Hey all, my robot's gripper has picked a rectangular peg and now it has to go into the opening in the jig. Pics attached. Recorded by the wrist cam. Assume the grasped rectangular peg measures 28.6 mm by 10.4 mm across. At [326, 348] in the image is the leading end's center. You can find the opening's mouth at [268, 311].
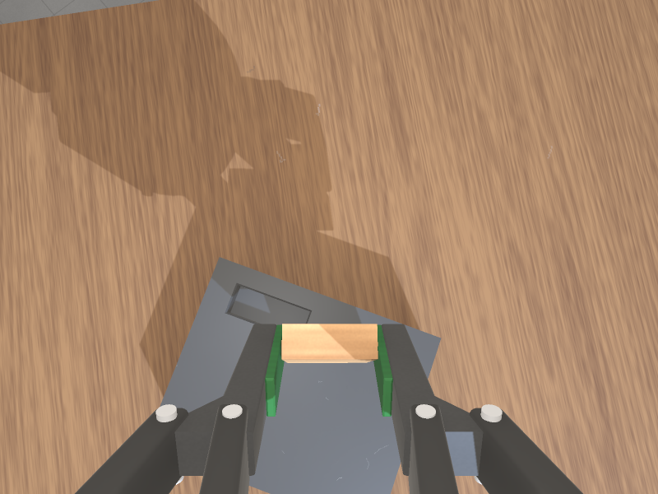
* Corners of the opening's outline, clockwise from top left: [237, 284], [310, 311], [299, 339], [226, 312]
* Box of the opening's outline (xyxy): [226, 284, 310, 339]
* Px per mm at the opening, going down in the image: 2.7
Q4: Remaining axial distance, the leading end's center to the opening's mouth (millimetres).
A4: Can't tell exactly when looking along the axis: roughly 0 to 18 mm. A look from the side would help.
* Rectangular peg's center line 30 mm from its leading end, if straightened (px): [327, 354]
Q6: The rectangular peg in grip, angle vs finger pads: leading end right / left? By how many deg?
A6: Left, 2°
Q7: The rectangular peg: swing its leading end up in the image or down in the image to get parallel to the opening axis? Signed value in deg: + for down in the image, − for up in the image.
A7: -7
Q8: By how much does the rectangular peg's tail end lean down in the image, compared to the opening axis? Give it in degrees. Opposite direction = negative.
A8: -7
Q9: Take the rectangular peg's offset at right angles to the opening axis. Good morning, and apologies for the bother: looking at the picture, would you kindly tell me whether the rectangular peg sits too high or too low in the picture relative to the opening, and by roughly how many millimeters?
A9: Too low, by 13.3 mm
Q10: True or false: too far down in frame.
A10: True
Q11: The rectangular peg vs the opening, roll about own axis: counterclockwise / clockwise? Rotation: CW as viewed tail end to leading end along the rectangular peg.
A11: Counterclockwise
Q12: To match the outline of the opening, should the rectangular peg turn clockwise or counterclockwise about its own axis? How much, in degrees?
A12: Clockwise, 20°
